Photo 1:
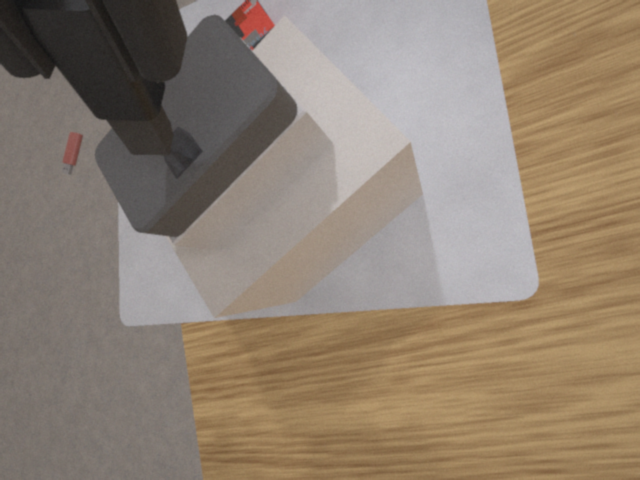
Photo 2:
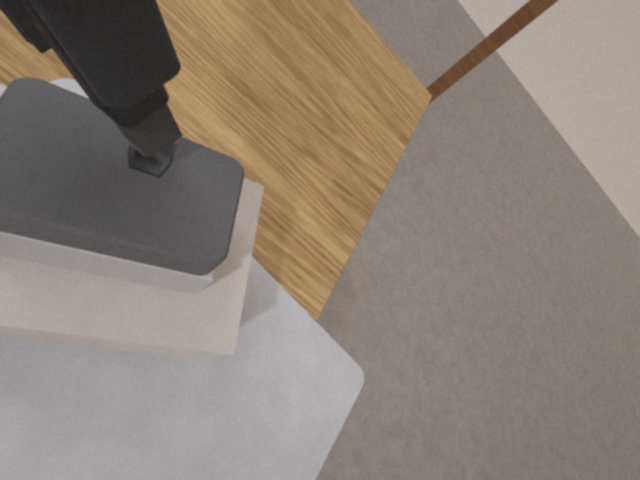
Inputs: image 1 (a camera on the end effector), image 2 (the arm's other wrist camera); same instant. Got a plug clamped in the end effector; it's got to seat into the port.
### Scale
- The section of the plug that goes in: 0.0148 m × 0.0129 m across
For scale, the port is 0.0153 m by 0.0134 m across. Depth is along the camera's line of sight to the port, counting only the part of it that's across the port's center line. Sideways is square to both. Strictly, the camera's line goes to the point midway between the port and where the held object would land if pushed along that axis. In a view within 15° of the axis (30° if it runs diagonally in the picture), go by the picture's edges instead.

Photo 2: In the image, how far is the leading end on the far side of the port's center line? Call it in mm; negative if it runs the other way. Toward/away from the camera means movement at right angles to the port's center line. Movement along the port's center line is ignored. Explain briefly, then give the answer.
Photo 2: leading end at (154, 138), port at (151, 154)
Photo 1: leading end at (154, 138), port at (179, 150)
Let g be the gap along the axis, d the offset away from photo 2's camera, and s the offset to the right in photo 2
s ≈ 0.0 mm
In photo 2 it looks 5.8 mm out along the axis: 0.52 g + 0.85 d = 5.8
In photo 1 it looks 8.7 mm out along the axis: 0.74 g - 0.63 d + 0.23 s = 8.7
Solving: g = 11.6 mm, d = -0.2 mm
So: -0.2
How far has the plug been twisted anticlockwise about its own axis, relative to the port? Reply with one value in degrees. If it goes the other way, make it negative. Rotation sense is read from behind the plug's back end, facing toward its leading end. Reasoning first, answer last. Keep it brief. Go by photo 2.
Across its leading end, its midline runs from (138, 151) to (171, 126)
Matched to the port, that would run from (148, 155) to (160, 122)
So it's rolled about 35° clockwise
So: -35
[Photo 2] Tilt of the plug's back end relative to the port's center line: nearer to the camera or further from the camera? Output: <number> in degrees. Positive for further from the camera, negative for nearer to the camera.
2
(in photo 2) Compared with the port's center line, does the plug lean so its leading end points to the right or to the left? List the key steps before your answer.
Leading end at (154, 138)
10 mm back along its center line: (142, 118)
If it were straight, that would be at (158, 122)
The difference has a component of 17.0 px to the left
At about 3.49 px/mm, that's 17.0 / 3.49 = 4.9 mm
Its back end leans asin(4.9 / 10) = 29° that way, so its leading end points to the right
So: right
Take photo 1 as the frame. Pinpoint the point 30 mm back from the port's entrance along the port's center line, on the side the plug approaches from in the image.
(105, 116)
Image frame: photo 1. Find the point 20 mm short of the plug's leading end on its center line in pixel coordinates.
(127, 93)
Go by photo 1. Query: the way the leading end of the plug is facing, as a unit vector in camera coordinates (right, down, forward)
[-0.05, 0.40, 0.92]
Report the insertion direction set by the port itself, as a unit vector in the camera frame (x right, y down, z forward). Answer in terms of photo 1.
[0.35, 0.09, 0.93]
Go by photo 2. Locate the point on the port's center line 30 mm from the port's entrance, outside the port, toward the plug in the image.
(162, 105)
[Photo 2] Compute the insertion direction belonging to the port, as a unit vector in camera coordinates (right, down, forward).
[-0.53, 0.31, 0.79]
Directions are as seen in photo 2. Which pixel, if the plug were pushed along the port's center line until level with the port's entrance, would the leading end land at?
(151, 155)
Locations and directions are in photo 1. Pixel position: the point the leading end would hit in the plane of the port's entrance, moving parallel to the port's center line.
(178, 150)
